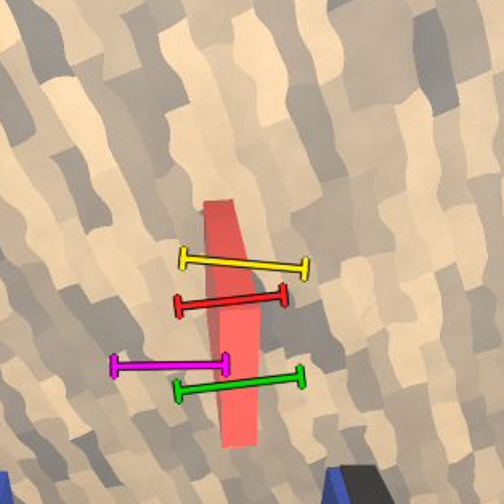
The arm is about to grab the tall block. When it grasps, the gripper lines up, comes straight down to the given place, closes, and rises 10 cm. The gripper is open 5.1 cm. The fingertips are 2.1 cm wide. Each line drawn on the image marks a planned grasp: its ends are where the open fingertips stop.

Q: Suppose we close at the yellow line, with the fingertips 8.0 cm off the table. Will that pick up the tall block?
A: Yes.
